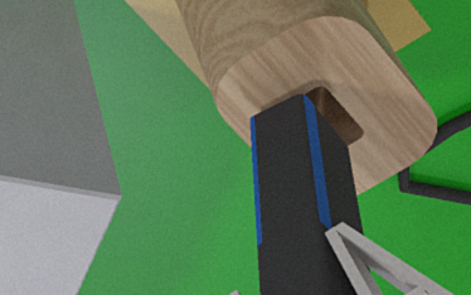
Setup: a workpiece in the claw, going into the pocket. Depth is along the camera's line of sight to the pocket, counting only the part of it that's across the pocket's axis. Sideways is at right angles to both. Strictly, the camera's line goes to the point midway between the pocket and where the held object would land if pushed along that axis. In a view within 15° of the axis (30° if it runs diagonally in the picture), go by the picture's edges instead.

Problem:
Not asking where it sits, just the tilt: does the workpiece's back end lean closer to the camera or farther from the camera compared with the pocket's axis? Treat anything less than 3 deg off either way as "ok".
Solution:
Closer
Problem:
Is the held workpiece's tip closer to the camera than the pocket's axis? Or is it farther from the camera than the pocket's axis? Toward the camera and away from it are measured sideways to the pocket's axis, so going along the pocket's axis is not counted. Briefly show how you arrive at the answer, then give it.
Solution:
Tip at (298, 131), pocket at (316, 126)
Gap along the axis ≈ 5.0 mm
Pushed straight in, it lands at (289, 113)
Its miss has a component of 22.2 px closer to the camera
Scale that way ≈ 4.01 px/mm
Offset = 22.2 / 4.01 = 5.5 mm
Answer: Closer
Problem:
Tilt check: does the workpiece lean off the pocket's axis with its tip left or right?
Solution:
Right
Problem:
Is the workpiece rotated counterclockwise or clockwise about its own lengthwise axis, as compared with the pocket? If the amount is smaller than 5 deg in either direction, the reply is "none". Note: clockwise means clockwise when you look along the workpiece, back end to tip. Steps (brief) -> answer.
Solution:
Across its tip, its midline runs from (275, 142) to (322, 120)
Matched to the pocket, that would run from (275, 142) to (322, 120)
So it's rolled about 0°
Answer: none
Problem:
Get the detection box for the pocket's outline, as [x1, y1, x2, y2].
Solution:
[264, 83, 367, 168]
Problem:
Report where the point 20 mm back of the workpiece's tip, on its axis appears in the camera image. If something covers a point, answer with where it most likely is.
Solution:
(307, 208)
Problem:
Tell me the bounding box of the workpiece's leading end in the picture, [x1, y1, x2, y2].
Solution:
[253, 93, 343, 168]
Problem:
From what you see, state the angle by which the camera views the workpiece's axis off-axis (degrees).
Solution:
38
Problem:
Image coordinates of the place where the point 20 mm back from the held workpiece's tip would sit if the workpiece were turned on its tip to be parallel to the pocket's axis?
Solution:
(337, 213)
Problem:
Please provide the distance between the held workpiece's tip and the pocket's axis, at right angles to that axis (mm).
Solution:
6.4
